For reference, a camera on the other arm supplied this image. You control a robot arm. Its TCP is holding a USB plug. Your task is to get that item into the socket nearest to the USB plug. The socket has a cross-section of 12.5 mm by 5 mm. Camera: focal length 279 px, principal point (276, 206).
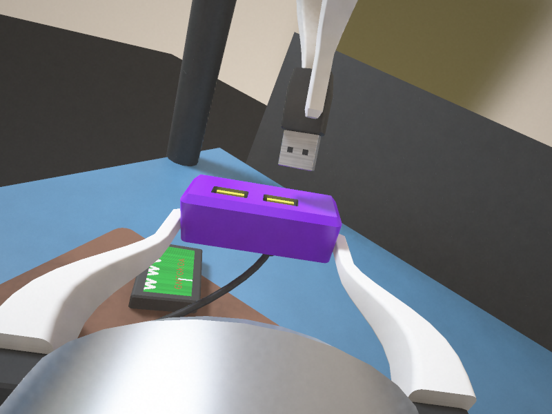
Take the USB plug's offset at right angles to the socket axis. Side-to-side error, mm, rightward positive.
2.9 mm
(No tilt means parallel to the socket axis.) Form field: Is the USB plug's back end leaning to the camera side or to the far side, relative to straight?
The back end leans 19.5° to the far side.
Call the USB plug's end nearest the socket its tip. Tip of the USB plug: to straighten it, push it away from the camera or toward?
Away
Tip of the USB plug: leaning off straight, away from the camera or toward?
Toward
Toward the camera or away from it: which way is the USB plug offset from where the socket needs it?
Away
